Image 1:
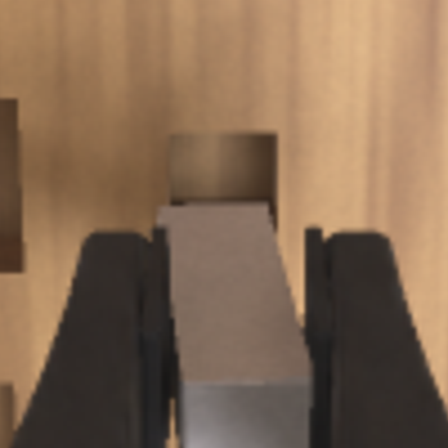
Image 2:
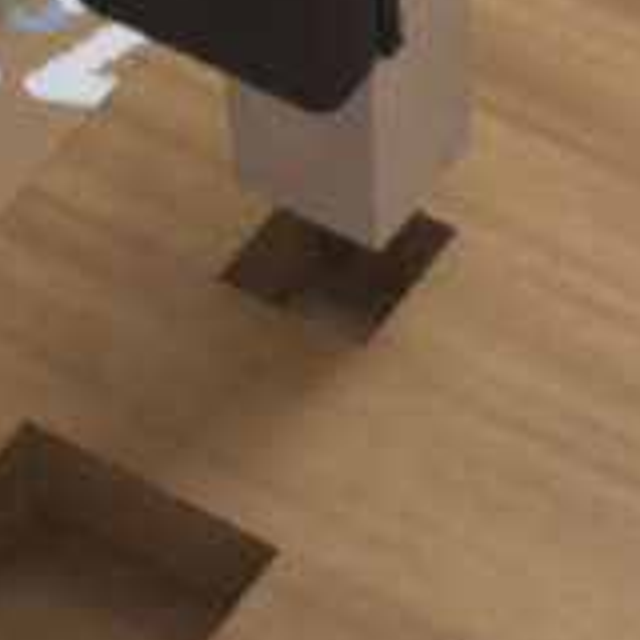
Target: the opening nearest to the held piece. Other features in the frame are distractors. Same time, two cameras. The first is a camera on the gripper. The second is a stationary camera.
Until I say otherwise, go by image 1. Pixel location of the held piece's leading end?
[212, 253]

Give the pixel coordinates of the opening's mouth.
[223, 184]

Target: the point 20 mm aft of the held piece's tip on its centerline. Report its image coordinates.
[229, 339]

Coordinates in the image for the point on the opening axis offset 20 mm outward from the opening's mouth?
[227, 262]

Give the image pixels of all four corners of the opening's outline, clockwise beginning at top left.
[167, 133], [278, 132], [277, 235], [169, 236]

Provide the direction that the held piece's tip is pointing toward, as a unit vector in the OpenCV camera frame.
[-0.05, -0.35, 0.93]

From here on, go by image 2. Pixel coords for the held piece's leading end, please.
[353, 167]

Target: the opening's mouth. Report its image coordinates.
[337, 254]

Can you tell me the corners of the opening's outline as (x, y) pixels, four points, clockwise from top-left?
[312, 161], [459, 229], [363, 350], [215, 278]

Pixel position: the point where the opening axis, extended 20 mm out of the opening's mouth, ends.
[316, 33]

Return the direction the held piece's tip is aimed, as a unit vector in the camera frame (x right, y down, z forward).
[0.04, 0.62, 0.78]

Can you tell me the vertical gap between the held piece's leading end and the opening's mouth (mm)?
11.1 mm

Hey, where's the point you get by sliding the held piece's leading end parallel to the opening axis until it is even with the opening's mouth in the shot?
[364, 285]

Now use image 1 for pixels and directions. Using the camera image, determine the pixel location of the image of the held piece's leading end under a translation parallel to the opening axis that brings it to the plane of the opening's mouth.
[211, 210]

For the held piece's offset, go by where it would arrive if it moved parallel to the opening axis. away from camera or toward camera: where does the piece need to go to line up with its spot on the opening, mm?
toward camera, 2.7 mm

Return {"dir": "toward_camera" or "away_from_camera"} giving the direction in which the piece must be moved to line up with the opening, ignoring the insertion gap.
{"dir": "toward_camera"}

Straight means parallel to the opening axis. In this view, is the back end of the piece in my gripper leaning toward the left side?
No
